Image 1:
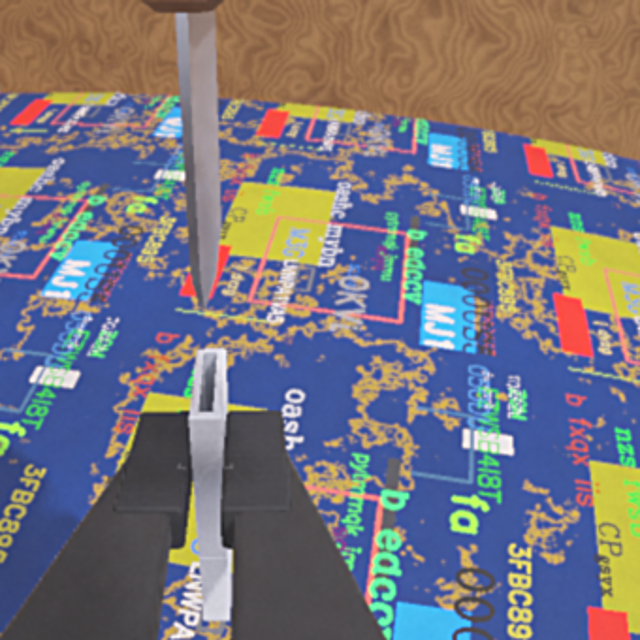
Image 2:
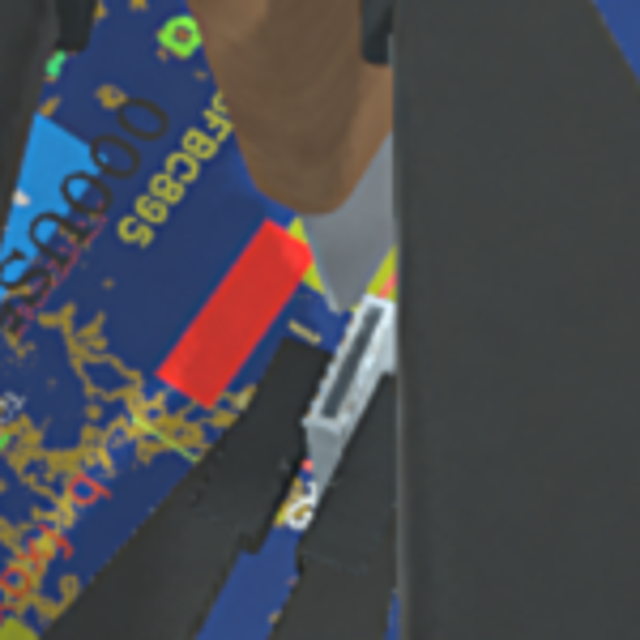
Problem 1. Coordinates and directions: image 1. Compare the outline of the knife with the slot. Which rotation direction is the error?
Clockwise

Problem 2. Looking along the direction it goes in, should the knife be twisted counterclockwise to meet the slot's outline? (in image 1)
Yes.

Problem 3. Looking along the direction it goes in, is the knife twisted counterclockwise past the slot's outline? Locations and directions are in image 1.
No.

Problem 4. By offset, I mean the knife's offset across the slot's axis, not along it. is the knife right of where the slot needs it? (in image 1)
yes

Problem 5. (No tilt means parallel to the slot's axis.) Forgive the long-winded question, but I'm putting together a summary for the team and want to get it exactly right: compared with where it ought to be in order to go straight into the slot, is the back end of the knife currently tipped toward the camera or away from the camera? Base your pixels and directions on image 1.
Toward

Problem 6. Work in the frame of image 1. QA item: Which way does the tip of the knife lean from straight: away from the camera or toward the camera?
The tip leans 9° away from the camera.

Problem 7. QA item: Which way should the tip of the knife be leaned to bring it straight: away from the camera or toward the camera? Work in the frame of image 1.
The tip should be leaned 9° toward the camera.

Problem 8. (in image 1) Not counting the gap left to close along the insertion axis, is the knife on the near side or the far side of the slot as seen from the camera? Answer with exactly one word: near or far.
far

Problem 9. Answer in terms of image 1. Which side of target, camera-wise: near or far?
Far.
